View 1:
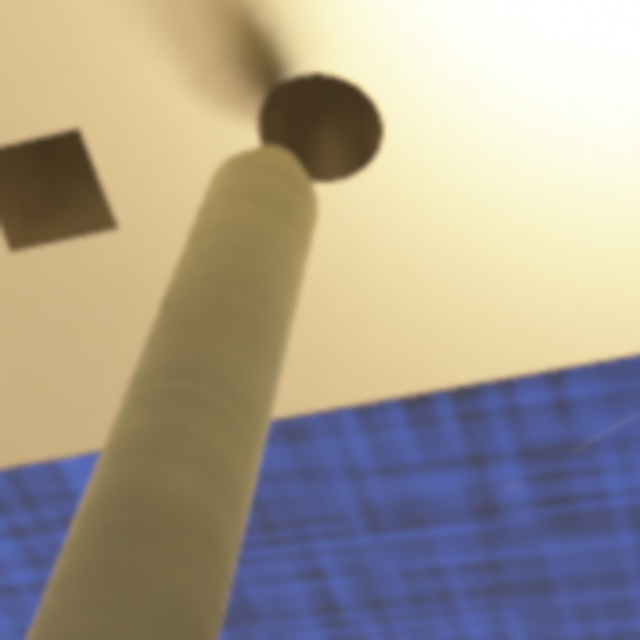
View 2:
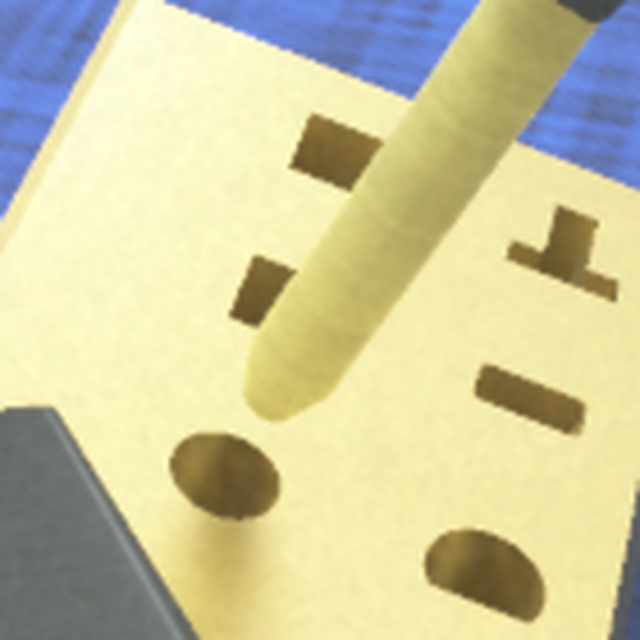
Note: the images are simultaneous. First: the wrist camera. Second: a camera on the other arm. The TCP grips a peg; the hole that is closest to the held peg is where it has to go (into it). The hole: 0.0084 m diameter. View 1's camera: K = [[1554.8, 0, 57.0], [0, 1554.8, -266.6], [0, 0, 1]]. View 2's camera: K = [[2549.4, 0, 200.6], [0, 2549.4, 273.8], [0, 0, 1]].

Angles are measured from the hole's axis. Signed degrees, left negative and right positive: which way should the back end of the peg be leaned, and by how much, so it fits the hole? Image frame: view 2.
-10°

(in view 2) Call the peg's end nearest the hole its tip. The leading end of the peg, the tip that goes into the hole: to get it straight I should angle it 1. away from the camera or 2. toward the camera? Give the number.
1

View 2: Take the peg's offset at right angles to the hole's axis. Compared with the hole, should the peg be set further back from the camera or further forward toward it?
Further forward

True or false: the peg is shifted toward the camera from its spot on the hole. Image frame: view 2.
False

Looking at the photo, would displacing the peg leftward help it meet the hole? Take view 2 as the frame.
Yes

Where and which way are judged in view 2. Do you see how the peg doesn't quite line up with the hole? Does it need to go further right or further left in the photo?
It needs to go further left.

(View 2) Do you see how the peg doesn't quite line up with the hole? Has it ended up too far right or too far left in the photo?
It's ended up too far right.
